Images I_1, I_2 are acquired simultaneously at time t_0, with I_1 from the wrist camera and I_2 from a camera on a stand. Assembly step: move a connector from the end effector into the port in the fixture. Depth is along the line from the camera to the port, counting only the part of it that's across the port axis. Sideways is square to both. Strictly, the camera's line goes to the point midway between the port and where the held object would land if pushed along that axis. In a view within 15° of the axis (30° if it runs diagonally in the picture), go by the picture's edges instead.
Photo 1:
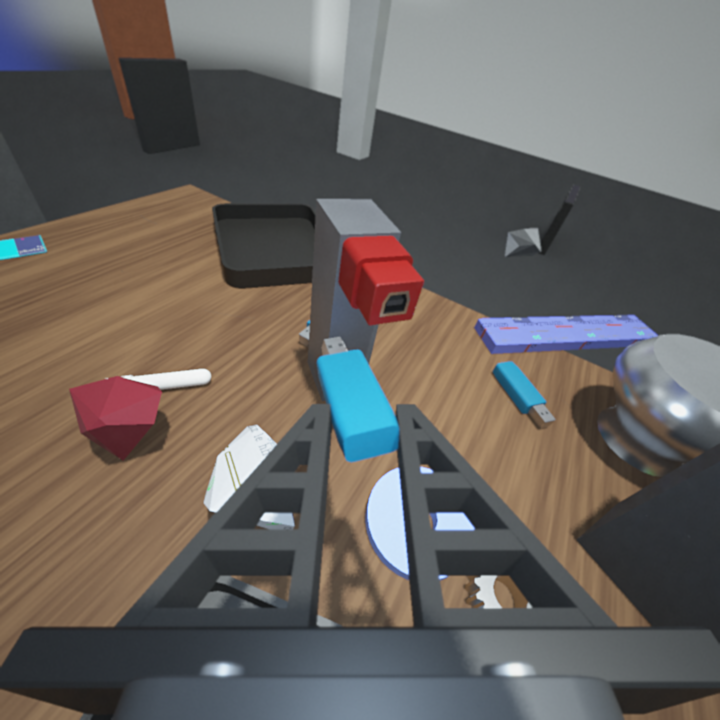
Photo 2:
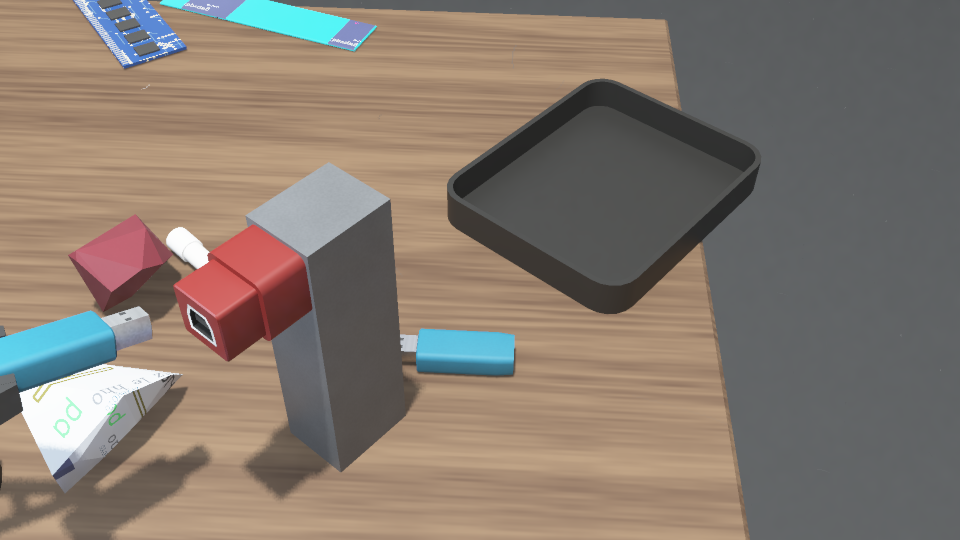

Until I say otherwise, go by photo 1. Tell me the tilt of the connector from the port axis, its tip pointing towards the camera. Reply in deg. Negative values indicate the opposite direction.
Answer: -16
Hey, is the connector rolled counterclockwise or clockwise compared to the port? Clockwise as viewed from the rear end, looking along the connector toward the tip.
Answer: counterclockwise
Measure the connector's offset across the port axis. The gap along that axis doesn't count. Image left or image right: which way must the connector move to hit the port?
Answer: Image right
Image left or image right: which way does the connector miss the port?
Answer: Image left
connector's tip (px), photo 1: [333, 346]
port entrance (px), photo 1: [395, 303]
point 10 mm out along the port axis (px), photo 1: [408, 321]
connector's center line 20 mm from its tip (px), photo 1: [346, 379]
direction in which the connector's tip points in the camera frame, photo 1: [-0.26, -0.52, 0.81]
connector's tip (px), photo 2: [145, 321]
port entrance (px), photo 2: [200, 324]
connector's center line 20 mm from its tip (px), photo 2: [75, 343]
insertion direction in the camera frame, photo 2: [0.65, -0.53, 0.55]
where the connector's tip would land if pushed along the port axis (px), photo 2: [156, 313]
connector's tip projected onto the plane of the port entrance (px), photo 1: [329, 339]
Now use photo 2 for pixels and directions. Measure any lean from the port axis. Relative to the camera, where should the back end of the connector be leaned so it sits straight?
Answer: Away from the camera
